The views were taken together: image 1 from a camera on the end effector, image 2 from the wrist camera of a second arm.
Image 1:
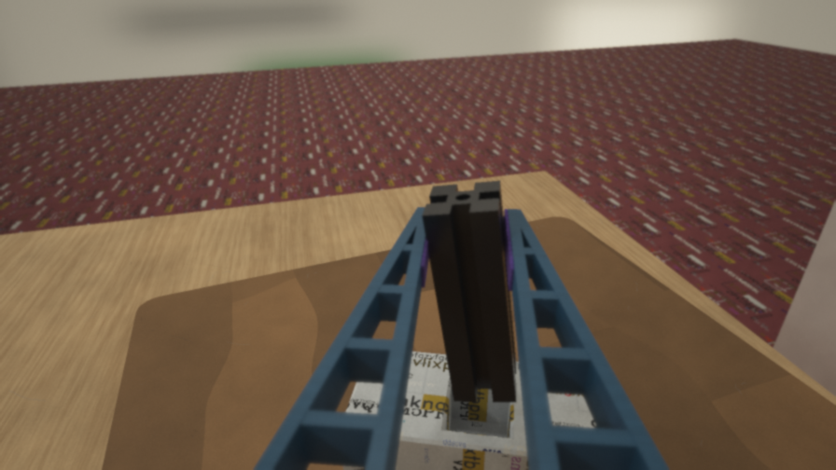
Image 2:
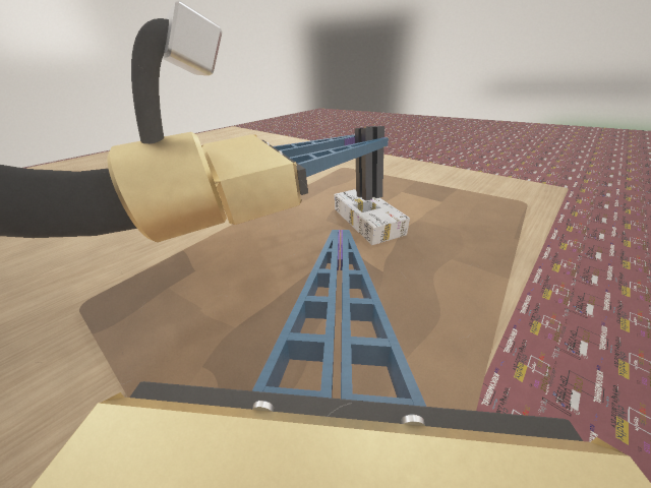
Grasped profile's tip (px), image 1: [486, 379]
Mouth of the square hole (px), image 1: [479, 406]
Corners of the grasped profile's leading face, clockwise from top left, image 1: [459, 359], [516, 358], [516, 402], [453, 401]
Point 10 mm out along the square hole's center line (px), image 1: [480, 385]
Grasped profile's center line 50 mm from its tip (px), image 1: [470, 252]
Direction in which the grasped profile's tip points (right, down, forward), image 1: [0.16, 0.88, 0.45]
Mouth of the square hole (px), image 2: [366, 205]
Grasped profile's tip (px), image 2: [369, 196]
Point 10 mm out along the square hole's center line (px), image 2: [366, 197]
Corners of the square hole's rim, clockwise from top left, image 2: [352, 203], [369, 199], [380, 207], [362, 212]
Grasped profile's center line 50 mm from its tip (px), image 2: [369, 147]
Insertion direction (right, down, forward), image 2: [0.06, 0.81, 0.58]
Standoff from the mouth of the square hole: 11.1 mm
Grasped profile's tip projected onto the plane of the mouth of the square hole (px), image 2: [368, 206]
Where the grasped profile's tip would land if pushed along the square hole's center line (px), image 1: [484, 402]

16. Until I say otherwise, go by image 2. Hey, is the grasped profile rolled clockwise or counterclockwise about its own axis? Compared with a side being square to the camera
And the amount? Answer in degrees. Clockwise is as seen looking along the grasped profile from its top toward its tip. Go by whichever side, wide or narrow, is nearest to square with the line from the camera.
Counterclockwise, 32 degrees

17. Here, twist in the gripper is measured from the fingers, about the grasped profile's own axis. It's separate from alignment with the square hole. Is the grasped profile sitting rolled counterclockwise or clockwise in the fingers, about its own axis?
Clockwise

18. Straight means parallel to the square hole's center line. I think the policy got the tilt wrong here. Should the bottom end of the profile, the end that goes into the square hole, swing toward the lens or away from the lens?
away

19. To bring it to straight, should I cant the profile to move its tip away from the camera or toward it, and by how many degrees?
Tip away from the camera, 7°

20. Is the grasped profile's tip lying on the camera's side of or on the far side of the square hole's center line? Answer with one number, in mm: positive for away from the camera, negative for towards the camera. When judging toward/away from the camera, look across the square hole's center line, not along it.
-0.5
